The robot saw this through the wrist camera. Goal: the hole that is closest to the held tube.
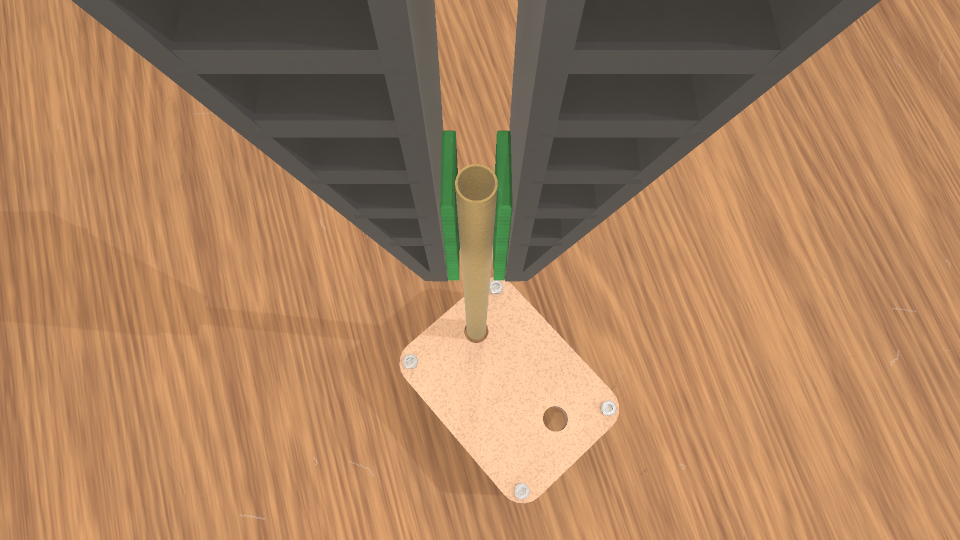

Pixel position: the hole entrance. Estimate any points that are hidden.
(476, 331)

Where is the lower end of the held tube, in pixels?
(476, 330)

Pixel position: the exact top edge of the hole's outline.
(476, 319)

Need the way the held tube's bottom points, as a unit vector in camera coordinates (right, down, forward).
[0.00, 0.27, 0.96]

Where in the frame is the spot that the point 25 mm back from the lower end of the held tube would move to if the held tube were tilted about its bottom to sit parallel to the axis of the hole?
(476, 316)

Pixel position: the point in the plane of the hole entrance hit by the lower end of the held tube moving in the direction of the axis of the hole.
(476, 331)
